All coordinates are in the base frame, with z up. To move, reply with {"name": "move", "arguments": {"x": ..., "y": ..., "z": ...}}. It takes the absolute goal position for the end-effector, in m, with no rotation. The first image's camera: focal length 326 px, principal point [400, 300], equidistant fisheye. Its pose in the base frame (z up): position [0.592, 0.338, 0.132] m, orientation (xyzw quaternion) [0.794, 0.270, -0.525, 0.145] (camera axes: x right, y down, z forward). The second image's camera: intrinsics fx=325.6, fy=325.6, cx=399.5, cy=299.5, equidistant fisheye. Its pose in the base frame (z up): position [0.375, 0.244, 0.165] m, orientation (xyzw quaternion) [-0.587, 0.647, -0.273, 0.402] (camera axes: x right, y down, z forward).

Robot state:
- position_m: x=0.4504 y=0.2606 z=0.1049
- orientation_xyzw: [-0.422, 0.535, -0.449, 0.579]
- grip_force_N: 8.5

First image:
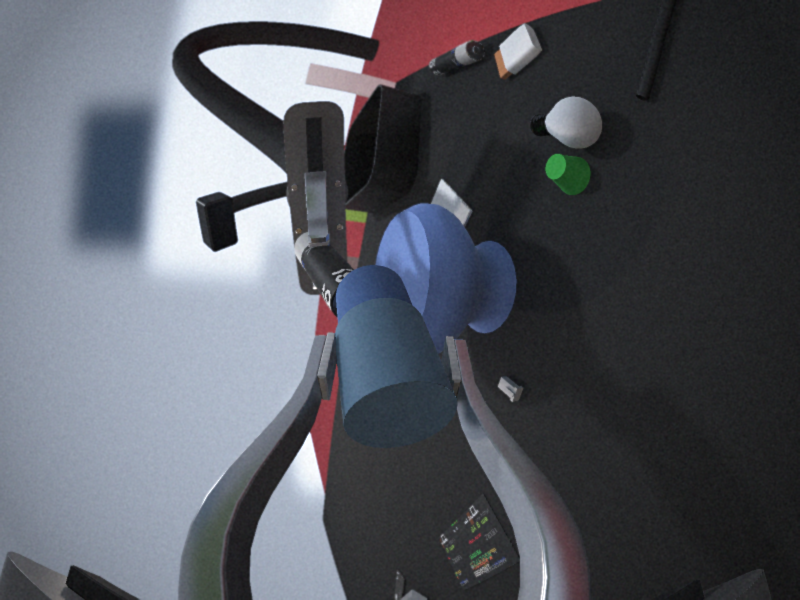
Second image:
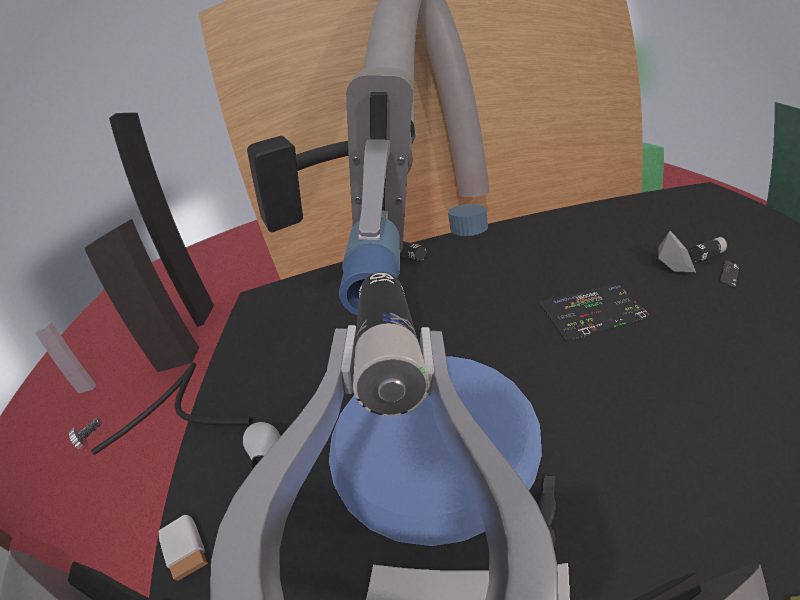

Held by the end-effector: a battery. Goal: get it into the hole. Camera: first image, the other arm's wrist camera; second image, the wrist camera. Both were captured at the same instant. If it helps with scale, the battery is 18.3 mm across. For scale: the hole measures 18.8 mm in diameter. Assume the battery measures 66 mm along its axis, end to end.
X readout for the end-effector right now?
0.4504
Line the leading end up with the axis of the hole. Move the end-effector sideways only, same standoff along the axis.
{"name": "move", "arguments": {"x": 0.4509, "y": 0.2681, "z": 0.1002}}
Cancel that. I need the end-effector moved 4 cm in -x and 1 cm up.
{"name": "move", "arguments": {"x": 0.4104, "y": 0.2606, "z": 0.1149}}
